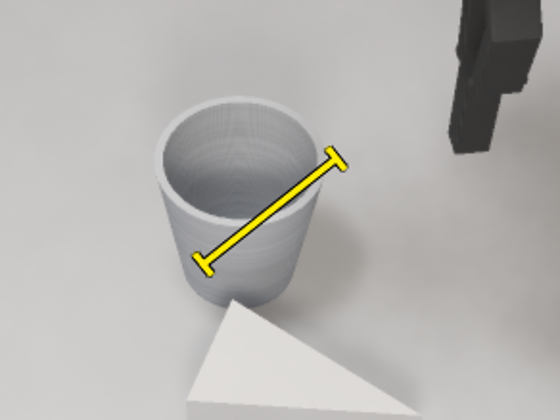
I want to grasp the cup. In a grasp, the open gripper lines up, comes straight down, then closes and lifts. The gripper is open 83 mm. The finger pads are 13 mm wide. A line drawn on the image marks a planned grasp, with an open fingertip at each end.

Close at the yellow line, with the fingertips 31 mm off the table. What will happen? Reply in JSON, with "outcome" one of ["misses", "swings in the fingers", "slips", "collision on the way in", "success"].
{"outcome": "collision on the way in"}
